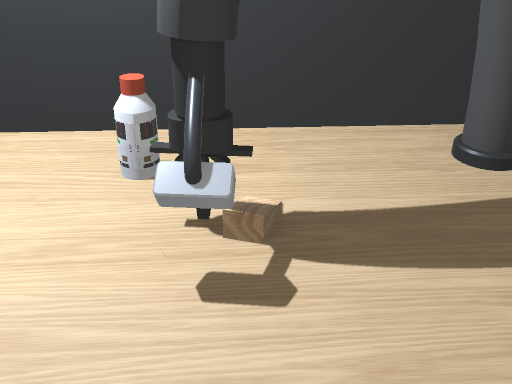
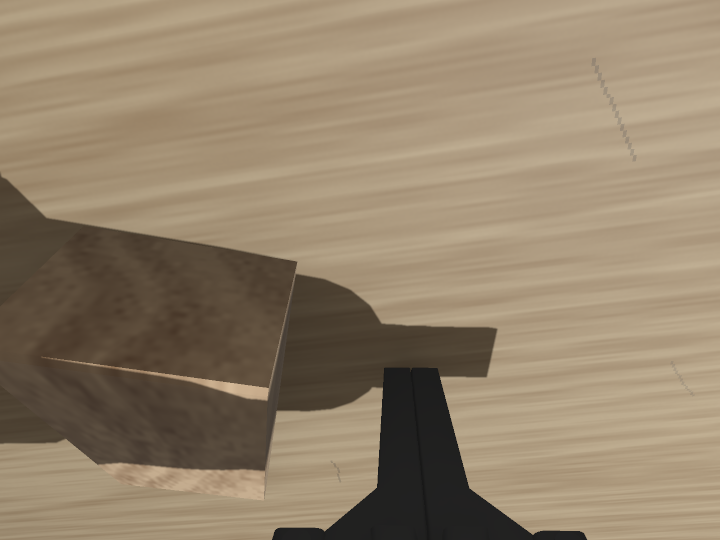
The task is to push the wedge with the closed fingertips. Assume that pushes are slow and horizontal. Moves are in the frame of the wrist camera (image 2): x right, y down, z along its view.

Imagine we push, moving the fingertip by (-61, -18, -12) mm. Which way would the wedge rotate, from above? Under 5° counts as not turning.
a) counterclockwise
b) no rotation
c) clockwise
a

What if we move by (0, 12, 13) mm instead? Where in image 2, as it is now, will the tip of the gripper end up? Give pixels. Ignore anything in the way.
(403, 423)
